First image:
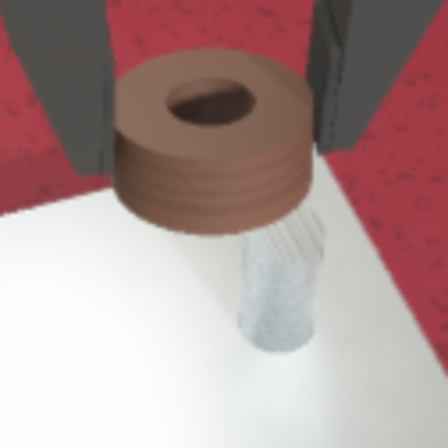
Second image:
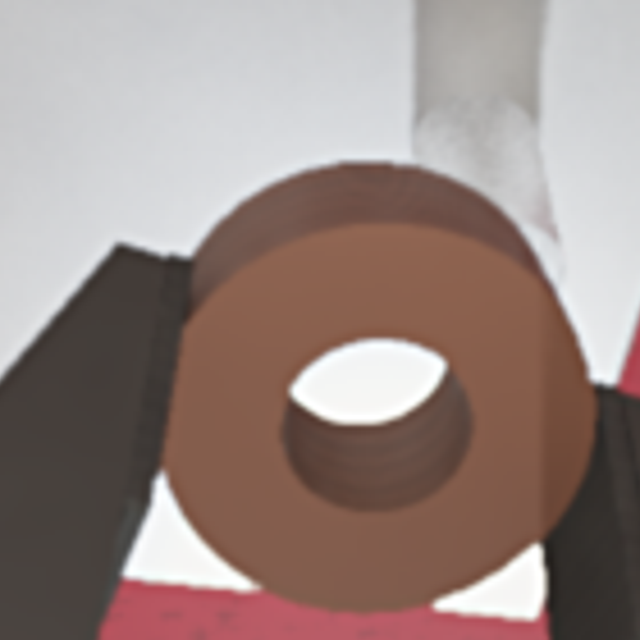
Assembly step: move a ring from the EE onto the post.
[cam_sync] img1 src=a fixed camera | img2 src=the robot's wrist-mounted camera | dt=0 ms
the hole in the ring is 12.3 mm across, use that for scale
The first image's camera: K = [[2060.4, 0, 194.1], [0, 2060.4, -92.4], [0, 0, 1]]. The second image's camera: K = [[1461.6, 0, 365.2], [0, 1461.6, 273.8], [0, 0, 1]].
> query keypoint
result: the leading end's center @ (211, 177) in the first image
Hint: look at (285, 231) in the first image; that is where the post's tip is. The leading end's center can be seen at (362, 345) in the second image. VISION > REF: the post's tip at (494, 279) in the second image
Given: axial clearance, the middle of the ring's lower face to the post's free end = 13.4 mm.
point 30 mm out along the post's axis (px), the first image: (300, 84)
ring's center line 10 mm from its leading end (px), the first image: (210, 116)
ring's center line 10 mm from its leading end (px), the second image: (374, 411)
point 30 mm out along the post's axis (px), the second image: (535, 552)
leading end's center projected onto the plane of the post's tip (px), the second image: (360, 240)
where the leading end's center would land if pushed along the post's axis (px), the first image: (207, 240)
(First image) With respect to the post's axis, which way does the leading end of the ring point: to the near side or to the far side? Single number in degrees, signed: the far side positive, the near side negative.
-12
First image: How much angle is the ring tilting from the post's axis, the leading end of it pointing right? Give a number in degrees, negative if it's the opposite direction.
4
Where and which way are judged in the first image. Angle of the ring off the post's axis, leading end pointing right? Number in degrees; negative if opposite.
4
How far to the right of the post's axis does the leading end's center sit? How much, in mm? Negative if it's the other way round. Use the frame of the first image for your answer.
-11
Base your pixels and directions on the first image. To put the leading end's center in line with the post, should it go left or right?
right
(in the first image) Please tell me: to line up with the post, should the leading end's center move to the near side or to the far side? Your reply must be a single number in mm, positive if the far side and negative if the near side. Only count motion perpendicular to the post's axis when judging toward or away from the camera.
3
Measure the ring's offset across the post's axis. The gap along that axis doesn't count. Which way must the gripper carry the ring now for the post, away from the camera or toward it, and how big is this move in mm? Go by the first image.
Away from the camera, 3 mm.
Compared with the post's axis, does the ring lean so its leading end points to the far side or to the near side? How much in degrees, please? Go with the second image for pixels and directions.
far side, 12°
